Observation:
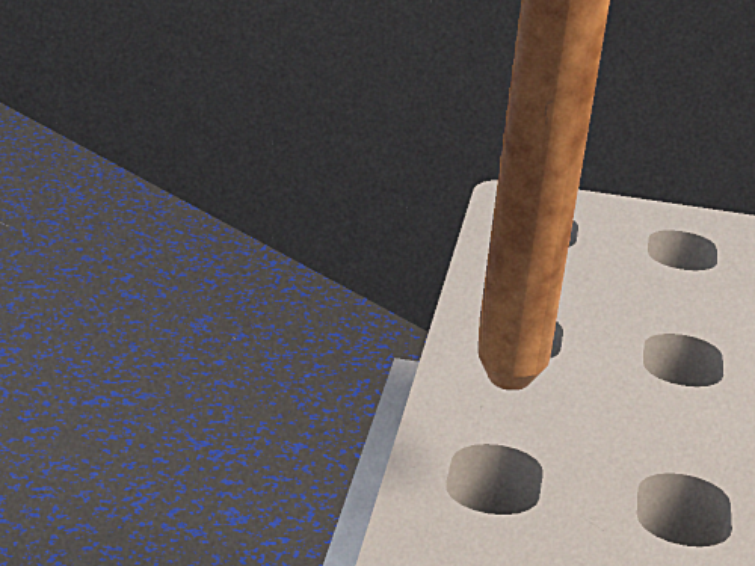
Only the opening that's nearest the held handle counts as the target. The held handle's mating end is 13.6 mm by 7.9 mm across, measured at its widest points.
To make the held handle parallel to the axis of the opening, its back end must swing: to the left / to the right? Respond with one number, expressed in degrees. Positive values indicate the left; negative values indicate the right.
0.0
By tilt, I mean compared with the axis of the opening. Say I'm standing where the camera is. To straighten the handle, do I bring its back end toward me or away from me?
Away
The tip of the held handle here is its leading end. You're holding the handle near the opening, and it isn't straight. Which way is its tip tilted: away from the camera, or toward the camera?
away
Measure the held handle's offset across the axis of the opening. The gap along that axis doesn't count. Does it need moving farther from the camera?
Yes.
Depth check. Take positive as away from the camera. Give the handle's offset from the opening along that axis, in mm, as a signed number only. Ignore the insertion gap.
-3
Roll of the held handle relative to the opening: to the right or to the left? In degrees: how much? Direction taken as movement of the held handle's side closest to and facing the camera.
right, 5.4°
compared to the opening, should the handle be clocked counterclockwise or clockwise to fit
clockwise
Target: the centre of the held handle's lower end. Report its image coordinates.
(509, 368)
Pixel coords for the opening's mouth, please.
(494, 478)
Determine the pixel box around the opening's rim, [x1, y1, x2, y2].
[445, 444, 543, 514]
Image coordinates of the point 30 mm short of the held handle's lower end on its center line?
(545, 130)
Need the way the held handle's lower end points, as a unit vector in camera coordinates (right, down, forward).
[-0.08, 0.77, 0.63]
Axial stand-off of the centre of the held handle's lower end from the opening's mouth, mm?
16 mm
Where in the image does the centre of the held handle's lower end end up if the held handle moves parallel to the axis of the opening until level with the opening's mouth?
(491, 489)
